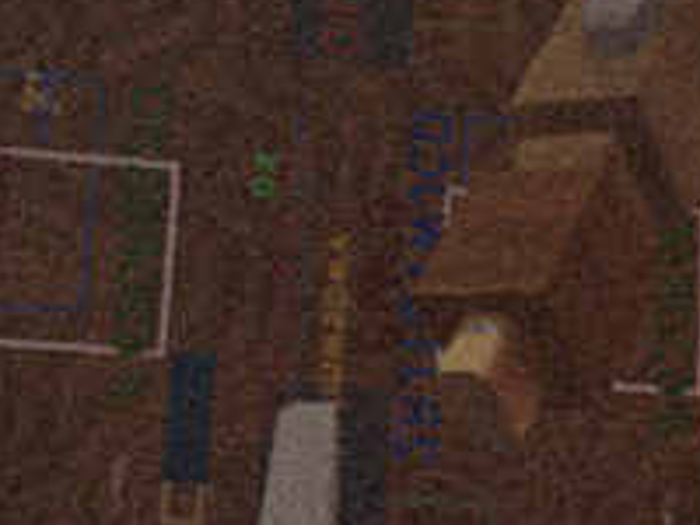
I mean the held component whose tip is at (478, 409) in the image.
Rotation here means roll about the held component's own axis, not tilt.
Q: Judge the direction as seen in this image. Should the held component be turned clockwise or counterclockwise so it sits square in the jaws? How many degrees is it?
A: 10 deg clockwise
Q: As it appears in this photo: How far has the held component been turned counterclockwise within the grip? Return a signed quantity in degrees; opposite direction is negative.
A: +10
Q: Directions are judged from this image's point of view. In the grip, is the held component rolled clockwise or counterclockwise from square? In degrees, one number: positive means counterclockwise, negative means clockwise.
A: +10
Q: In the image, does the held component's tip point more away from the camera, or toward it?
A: Toward
